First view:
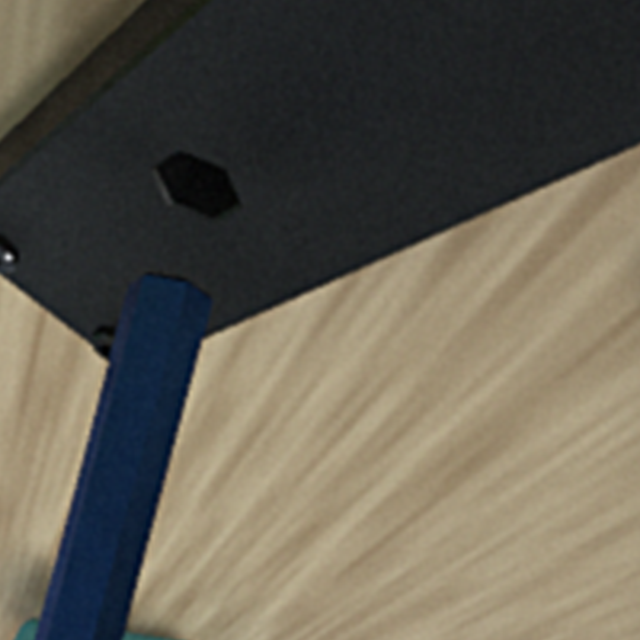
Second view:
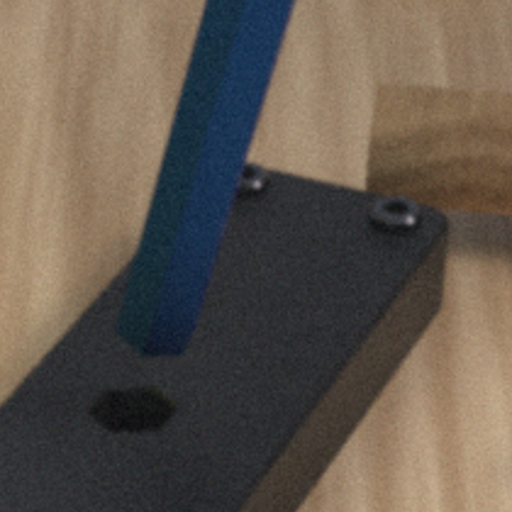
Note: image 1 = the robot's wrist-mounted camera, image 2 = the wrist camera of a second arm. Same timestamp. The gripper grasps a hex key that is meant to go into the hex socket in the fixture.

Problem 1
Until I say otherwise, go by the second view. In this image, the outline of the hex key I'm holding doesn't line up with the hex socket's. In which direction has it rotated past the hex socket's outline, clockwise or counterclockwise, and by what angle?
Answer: Counterclockwise, 9°.
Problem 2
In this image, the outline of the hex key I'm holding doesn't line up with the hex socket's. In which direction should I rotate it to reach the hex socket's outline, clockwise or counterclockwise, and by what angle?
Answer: Clockwise, 9°.
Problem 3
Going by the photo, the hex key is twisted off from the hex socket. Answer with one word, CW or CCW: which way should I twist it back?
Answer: CW
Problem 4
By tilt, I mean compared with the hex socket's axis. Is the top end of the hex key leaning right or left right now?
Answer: Right
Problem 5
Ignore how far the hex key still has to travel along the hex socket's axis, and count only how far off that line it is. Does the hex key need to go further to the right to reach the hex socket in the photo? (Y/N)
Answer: N
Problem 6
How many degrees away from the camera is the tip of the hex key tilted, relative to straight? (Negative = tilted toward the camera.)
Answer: 13°
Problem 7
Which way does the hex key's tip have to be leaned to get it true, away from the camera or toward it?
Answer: Toward
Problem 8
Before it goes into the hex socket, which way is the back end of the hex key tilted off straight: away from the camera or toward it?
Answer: The back end is tilted 13° toward the camera.
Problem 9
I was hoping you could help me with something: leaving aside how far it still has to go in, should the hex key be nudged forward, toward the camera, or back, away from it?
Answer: back
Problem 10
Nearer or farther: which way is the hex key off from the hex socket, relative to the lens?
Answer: Nearer
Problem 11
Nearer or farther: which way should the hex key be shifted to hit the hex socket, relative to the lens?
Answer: Farther
